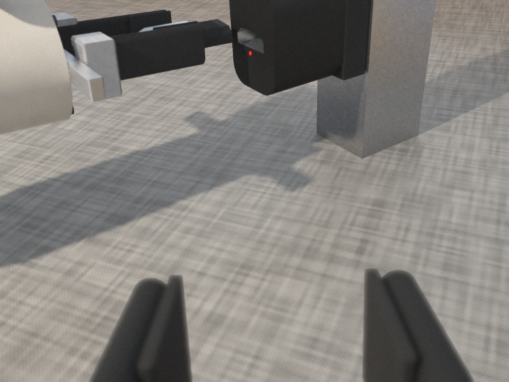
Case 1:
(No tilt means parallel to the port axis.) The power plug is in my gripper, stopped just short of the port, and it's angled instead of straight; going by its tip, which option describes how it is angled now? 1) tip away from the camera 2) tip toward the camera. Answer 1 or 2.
2
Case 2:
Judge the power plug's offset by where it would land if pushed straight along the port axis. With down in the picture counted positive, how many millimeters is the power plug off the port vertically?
-7.8 mm
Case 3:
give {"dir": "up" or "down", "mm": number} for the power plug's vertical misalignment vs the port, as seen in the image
{"dir": "up", "mm": 7.8}
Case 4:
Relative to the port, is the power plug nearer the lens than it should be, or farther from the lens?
Farther
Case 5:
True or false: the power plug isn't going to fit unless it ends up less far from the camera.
True
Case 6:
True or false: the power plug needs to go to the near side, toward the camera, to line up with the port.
True
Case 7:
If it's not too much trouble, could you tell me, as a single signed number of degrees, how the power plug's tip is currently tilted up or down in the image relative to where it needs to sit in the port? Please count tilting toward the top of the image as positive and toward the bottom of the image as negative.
-2.6°
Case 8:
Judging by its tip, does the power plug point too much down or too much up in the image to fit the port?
down
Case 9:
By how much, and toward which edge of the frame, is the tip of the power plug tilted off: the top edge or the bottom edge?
2.6° toward the bottom edge
